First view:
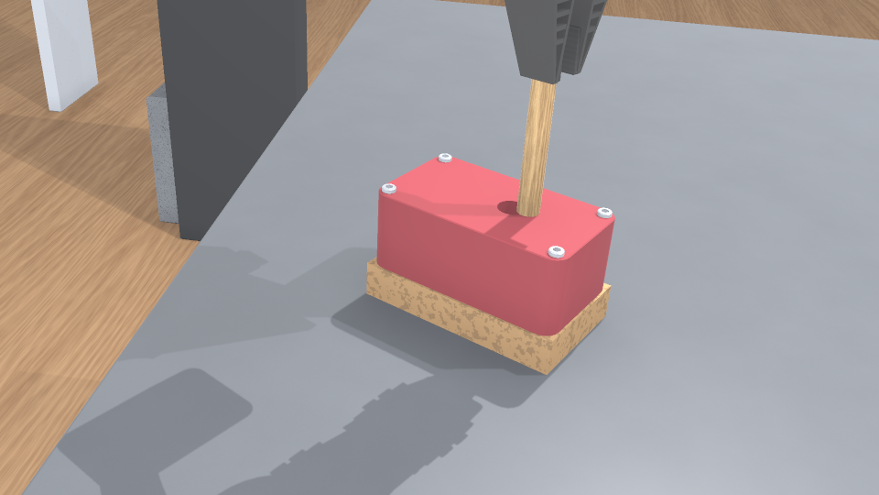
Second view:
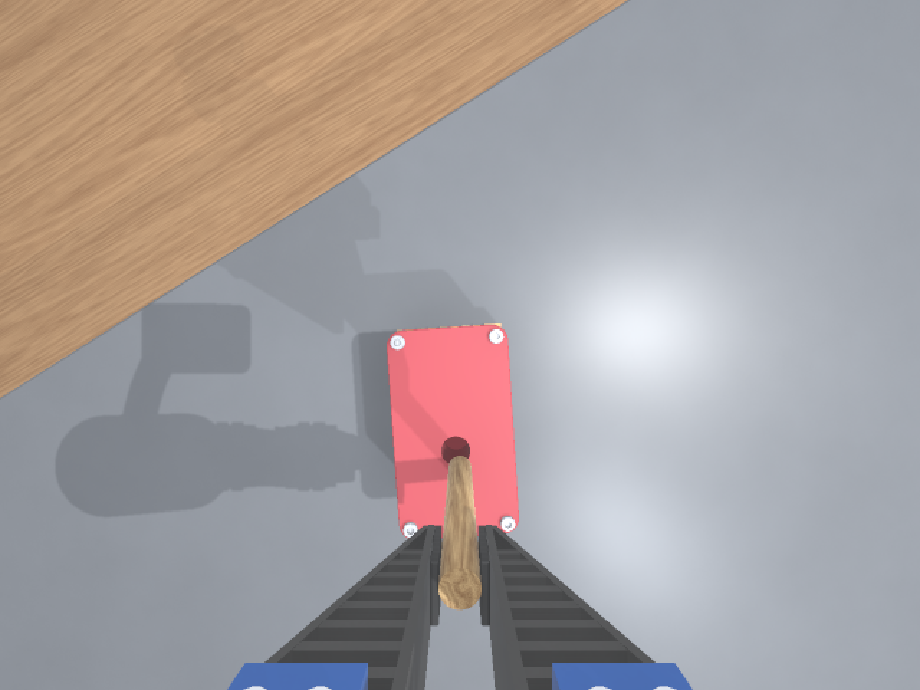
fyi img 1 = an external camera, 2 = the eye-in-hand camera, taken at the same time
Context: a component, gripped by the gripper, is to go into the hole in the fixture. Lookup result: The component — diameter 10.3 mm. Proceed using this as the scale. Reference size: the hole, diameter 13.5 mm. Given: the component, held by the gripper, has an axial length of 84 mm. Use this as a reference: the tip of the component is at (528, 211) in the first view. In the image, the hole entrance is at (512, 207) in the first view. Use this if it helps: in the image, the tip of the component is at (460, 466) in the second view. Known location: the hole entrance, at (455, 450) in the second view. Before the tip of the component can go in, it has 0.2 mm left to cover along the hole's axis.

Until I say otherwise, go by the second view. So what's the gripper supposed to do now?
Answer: Move the component 2 mm to the left and 7 mm toward the viewer. Then slide it straight in.
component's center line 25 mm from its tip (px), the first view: (534, 159)
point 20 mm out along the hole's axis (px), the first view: (516, 166)
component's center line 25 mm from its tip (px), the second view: (460, 488)
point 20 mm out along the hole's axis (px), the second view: (455, 465)
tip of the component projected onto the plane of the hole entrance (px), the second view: (460, 466)
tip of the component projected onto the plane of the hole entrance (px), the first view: (528, 211)
